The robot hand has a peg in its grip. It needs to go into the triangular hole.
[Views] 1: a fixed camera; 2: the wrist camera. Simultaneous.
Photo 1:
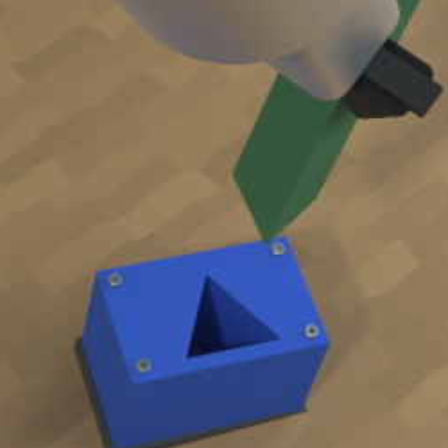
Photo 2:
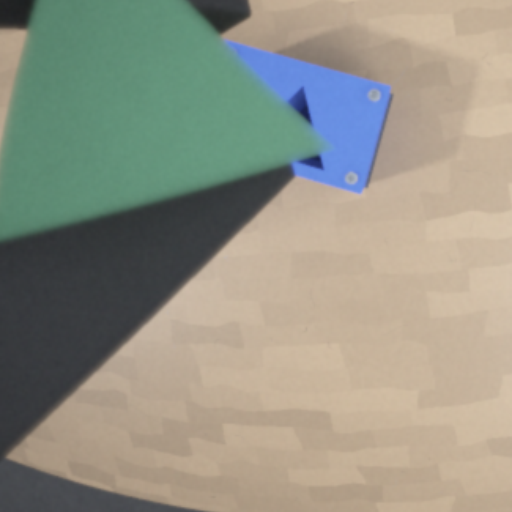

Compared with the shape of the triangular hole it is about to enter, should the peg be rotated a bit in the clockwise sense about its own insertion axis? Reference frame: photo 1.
Yes
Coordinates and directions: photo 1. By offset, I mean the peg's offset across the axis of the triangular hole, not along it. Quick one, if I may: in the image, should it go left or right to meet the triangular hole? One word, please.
left
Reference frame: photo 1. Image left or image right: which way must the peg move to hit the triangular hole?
Image left
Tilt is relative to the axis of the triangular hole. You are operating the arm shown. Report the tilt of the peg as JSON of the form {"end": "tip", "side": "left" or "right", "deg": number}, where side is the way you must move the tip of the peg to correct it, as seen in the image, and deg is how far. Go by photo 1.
{"end": "tip", "side": "right", "deg": 5}
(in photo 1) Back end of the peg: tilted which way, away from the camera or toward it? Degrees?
Away from the camera, 5°
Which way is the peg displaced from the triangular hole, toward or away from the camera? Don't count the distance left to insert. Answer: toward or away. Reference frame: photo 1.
away
